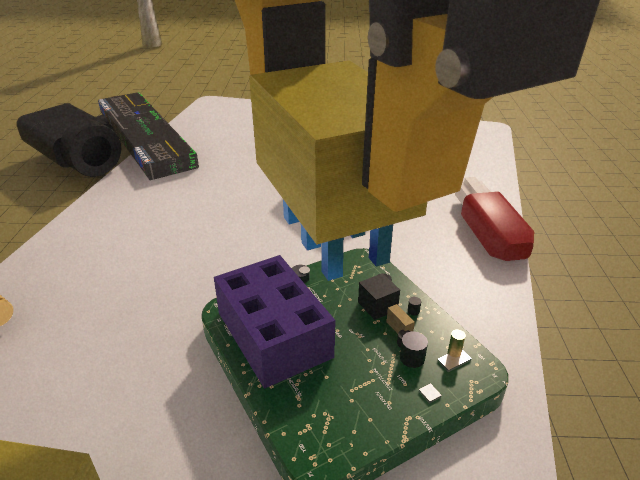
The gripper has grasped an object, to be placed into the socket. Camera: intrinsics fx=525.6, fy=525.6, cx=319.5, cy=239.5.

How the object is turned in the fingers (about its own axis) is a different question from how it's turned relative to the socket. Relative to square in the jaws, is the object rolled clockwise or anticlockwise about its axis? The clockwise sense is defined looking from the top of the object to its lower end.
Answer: Clockwise
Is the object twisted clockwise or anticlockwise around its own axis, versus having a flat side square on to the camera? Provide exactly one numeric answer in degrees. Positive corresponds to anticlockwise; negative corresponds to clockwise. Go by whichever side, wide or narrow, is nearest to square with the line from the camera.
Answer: 25.4
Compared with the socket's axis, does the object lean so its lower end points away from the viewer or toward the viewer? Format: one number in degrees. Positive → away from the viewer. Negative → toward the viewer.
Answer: 0.6
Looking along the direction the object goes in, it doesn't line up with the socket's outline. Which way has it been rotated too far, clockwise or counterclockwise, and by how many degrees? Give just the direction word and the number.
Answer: clockwise 6.1
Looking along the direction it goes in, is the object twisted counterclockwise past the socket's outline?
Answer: No.
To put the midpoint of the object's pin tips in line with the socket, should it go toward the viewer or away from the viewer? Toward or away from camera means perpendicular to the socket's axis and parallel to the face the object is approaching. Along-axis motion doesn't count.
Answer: Away
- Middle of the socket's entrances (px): x=271, y=297
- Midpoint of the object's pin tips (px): x=333, y=238
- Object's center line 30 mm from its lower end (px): x=335, y=123
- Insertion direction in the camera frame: [0.00, 0.81, 0.58]
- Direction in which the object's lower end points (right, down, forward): [0.01, 0.81, 0.59]
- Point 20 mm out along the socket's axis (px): x=267, y=242
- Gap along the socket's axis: 29.0 mm
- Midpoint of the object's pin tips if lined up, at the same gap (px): x=265, y=214
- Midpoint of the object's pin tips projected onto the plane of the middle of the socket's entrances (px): x=331, y=324
